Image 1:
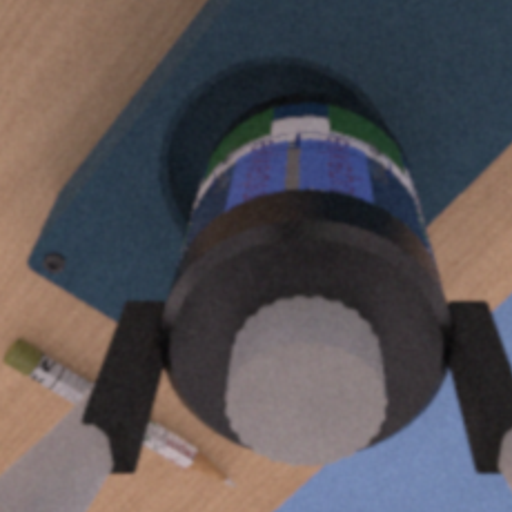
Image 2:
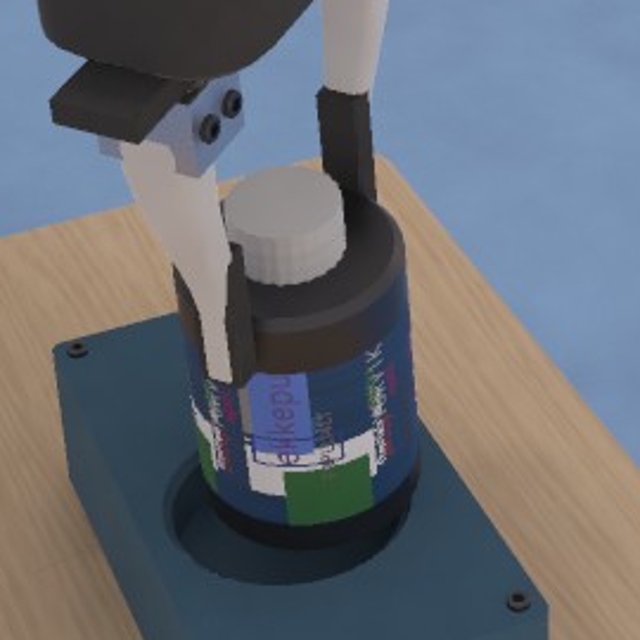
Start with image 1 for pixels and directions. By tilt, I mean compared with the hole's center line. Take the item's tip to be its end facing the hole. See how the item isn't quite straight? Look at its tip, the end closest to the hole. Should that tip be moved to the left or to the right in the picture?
Left
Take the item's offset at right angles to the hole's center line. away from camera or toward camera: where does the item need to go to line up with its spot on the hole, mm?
toward camera, 4.2 mm
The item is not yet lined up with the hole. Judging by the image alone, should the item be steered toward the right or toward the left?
Toward the left
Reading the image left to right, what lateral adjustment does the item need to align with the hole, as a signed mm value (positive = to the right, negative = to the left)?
-6.2 mm
